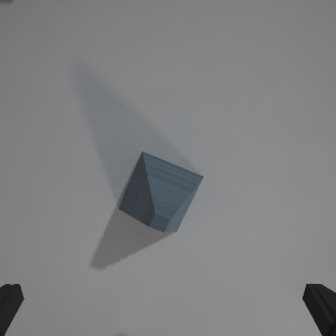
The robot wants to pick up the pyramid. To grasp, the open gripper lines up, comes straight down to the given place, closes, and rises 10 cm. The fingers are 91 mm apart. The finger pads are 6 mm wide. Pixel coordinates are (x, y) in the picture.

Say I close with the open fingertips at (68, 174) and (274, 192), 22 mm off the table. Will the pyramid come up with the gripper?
No
